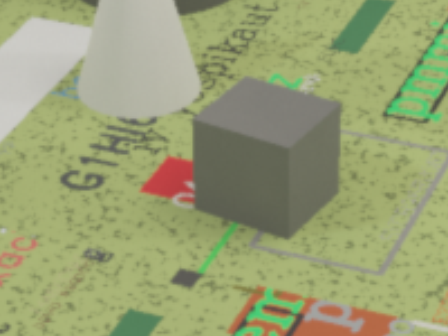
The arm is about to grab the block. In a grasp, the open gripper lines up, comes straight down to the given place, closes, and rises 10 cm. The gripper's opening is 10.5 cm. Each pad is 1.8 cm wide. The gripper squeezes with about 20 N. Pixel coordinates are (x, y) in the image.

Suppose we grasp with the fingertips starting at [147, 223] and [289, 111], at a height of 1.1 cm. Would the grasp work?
Yes.
